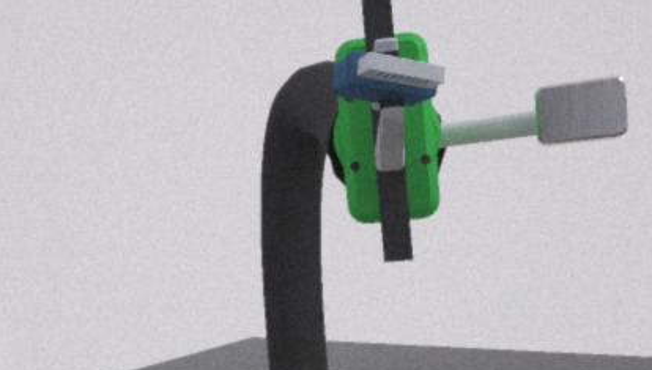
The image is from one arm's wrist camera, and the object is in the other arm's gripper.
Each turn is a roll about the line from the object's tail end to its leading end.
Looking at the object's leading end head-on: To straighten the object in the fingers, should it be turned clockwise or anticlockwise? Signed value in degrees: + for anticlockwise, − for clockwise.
11

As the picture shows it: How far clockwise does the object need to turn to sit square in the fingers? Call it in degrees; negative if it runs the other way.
-11

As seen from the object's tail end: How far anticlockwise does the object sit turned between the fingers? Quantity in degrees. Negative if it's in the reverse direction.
11

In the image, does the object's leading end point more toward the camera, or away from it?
Toward

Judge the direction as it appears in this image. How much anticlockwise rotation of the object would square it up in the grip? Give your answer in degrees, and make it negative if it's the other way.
11
